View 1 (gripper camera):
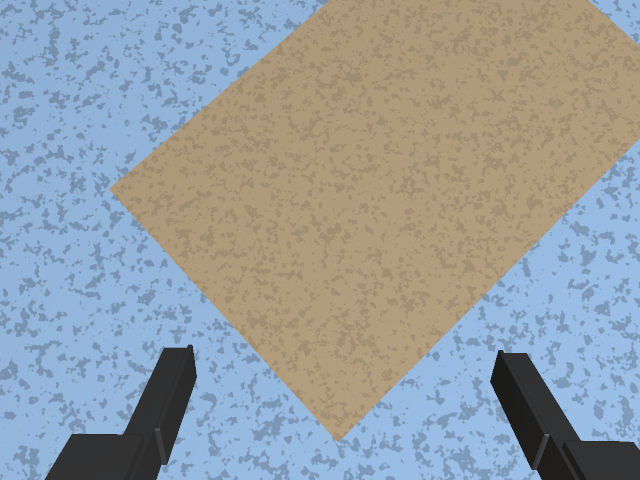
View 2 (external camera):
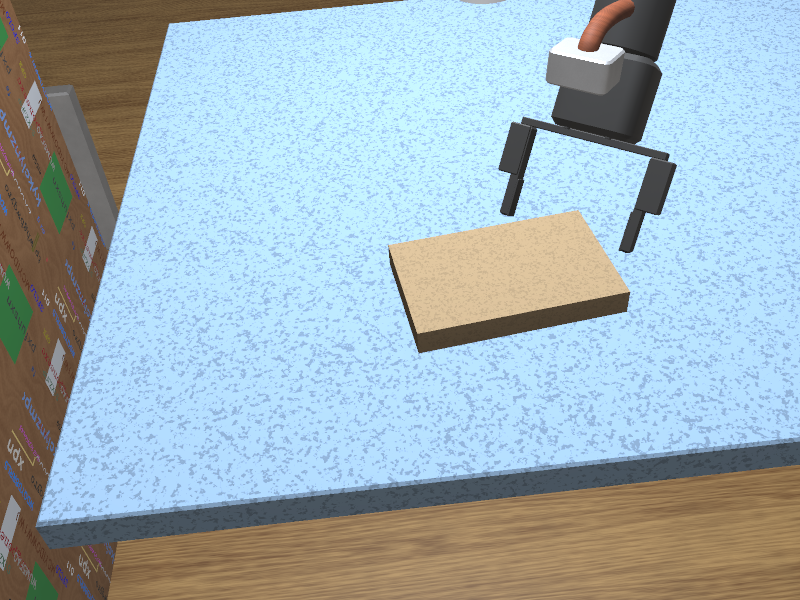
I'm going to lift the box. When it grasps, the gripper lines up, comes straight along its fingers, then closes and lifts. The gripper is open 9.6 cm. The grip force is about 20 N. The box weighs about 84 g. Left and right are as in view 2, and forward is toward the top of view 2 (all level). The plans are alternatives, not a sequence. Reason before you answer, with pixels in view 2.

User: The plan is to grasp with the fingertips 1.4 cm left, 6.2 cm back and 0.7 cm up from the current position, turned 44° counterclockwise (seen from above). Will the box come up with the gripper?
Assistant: Open fingertips: (496, 288) and (618, 266)
Their height above the table: 1.7 cm
Way in: a finger hits the box at (492, 278).
Answer: No

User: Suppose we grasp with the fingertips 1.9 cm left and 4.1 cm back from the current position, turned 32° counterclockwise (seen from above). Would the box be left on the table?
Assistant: Open fingertips: (485, 269) and (609, 264)
Their height above the table: 1.0 cm
Way in: a finger hits the box at (484, 247).
Answer: Yes
